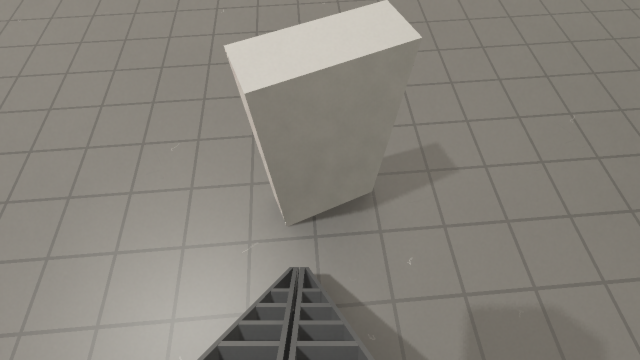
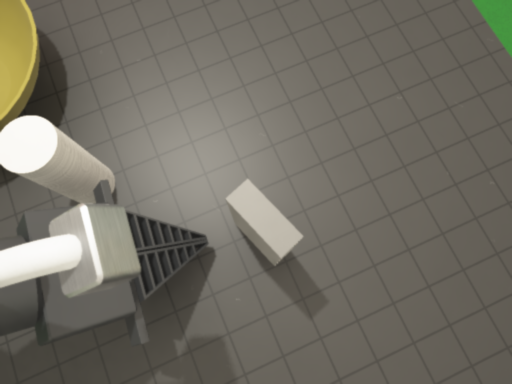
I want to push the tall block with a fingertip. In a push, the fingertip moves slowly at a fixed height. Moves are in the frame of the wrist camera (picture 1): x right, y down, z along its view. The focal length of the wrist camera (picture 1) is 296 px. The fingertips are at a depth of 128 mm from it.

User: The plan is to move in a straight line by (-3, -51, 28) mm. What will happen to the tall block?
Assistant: It slides, and turns clockwise by about 55° (seen from above).

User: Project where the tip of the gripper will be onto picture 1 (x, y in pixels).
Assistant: (296, 165)

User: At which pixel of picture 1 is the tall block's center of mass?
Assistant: (323, 143)

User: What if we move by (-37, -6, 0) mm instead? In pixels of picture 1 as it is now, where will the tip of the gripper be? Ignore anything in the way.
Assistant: (213, 267)
